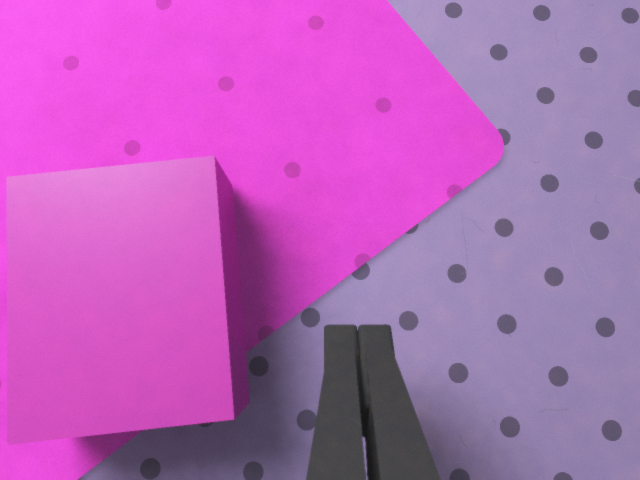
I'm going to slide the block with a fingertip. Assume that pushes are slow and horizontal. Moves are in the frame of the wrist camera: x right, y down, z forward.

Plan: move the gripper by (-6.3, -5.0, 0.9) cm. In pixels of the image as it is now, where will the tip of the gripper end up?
(134, 161)

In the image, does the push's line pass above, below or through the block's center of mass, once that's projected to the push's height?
Above it

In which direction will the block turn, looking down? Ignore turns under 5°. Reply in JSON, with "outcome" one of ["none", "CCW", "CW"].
{"outcome": "CCW"}

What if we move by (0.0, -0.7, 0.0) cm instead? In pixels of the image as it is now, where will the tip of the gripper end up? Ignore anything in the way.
(356, 315)

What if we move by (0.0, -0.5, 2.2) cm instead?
(352, 311)

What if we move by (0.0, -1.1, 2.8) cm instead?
(350, 290)
